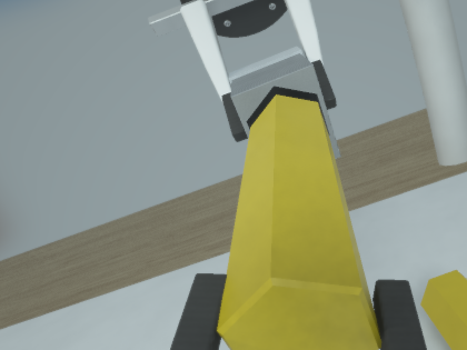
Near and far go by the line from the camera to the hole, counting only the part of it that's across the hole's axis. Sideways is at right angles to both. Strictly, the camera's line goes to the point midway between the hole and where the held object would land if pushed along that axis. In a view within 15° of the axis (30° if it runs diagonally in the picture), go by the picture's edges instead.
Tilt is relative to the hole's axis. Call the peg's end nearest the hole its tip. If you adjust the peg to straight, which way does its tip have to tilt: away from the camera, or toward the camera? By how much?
Away from the camera, 3 degrees
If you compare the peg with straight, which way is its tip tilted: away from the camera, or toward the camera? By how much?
Toward the camera, 3 degrees
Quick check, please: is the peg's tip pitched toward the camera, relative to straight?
Yes
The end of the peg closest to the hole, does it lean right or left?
It leans right.
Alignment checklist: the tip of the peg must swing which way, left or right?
left
